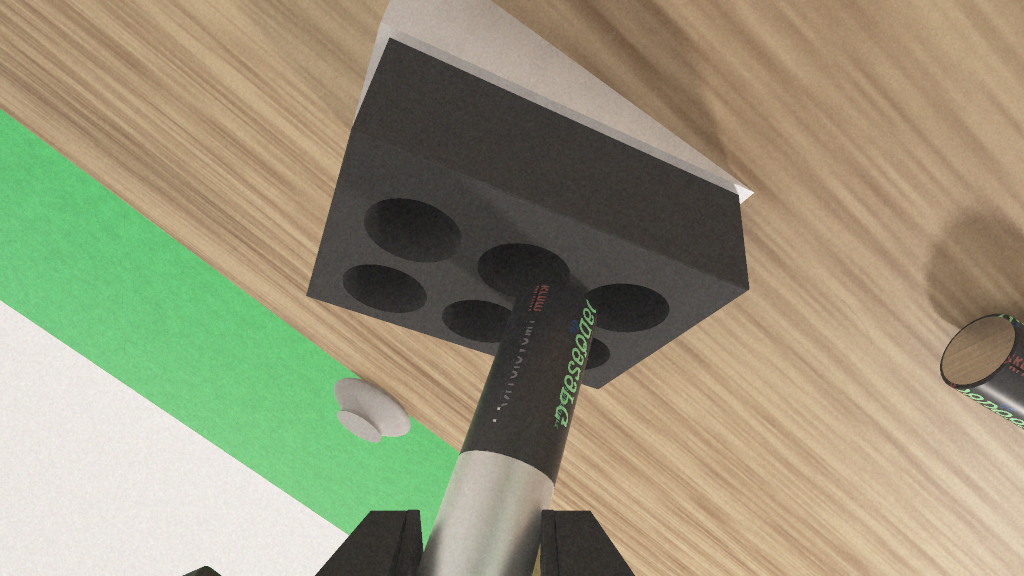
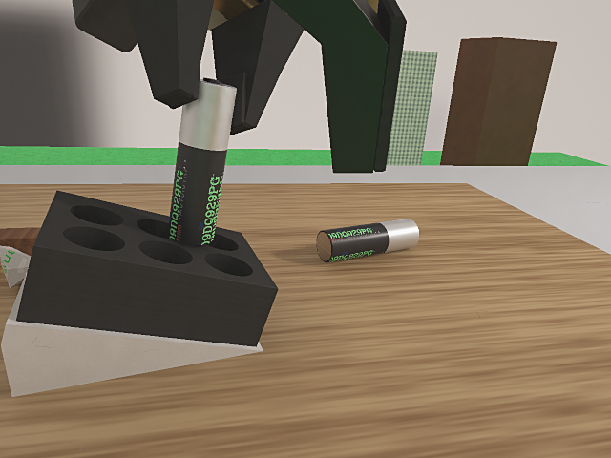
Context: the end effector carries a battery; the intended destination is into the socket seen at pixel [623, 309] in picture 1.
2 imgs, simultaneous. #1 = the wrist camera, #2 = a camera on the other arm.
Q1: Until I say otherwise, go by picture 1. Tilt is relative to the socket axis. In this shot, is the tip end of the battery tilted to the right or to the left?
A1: It's tilted to the right.
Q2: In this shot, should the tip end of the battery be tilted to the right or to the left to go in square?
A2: It should be tilted to the left.
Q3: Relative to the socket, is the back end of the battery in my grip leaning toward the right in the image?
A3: No
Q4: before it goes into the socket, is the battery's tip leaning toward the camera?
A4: no
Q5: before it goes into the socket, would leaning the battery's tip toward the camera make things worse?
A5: no
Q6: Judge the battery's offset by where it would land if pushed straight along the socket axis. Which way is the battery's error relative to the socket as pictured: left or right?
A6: Left
